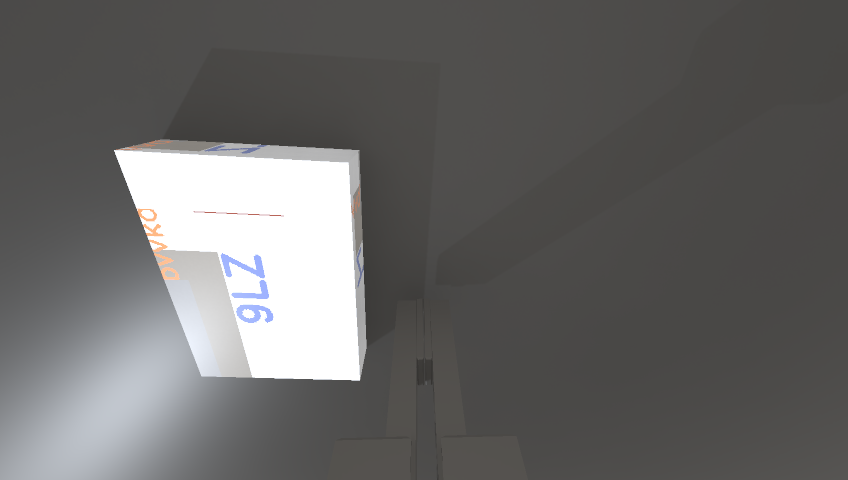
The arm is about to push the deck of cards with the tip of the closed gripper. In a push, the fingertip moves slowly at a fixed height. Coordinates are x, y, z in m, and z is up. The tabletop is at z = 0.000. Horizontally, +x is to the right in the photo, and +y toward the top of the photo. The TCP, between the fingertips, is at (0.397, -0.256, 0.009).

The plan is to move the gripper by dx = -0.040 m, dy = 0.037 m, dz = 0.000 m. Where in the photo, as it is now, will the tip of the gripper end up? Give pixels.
(299, 221)

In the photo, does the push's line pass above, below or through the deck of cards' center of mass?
Above it

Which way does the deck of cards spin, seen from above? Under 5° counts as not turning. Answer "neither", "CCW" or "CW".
CCW
